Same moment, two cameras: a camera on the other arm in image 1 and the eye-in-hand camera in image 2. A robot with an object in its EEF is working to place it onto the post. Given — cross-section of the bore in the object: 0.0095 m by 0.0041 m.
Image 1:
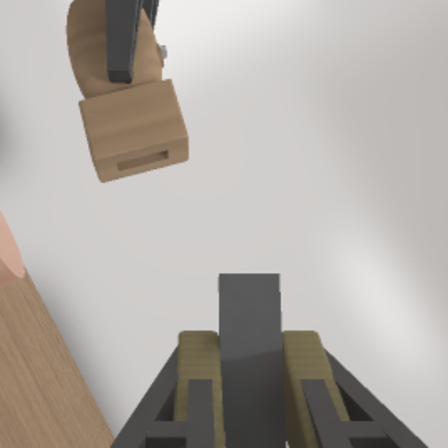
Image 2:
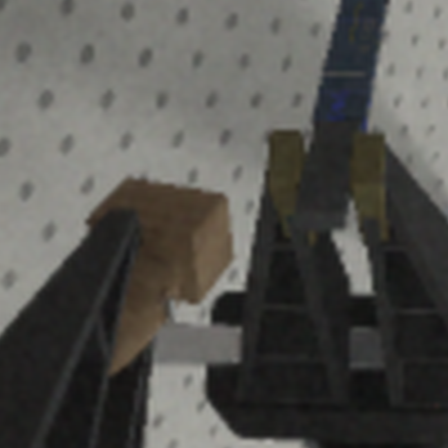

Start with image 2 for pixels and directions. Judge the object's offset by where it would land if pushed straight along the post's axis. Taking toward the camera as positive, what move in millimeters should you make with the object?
-10.8 mm

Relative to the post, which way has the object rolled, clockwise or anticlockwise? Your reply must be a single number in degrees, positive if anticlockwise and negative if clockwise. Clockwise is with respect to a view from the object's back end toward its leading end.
0

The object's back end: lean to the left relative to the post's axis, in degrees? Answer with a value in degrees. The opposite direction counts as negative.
15

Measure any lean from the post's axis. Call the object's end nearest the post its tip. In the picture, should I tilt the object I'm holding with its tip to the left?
Yes

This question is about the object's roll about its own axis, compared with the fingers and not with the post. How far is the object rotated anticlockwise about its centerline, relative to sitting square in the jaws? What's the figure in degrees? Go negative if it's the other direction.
0
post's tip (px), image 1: [248, 275]
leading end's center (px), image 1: [143, 160]
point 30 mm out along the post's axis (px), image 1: [243, 91]
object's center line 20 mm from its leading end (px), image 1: [118, 67]
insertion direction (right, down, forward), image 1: [0.00, 0.93, -0.37]
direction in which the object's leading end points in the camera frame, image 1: [0.27, 0.89, -0.37]
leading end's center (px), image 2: [180, 218]
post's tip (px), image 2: [319, 221]
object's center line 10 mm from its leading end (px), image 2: [148, 254]
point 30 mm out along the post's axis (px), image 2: [298, 332]
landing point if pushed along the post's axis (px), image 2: [209, 135]
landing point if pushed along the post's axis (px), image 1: [138, 296]

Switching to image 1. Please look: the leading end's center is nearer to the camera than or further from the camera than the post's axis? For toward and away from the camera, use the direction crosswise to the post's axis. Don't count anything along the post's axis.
further

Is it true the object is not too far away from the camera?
No
